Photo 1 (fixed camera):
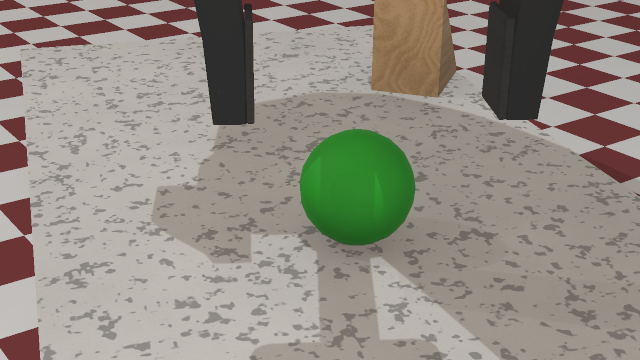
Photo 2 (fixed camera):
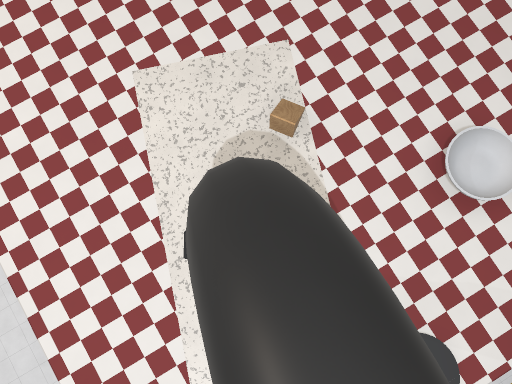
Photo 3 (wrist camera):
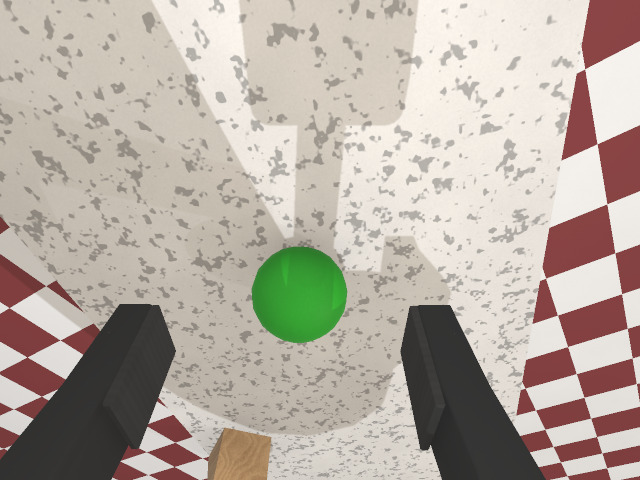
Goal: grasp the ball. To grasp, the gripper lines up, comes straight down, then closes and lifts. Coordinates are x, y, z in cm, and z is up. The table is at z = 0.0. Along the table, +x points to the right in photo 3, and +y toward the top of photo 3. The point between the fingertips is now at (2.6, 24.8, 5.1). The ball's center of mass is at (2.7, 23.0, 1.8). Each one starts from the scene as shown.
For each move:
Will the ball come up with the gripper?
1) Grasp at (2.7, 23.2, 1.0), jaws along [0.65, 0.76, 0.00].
Yes
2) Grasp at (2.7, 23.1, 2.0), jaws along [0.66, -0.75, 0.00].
Yes
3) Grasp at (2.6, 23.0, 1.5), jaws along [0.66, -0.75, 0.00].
Yes
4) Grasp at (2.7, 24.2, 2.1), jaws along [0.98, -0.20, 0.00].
Yes
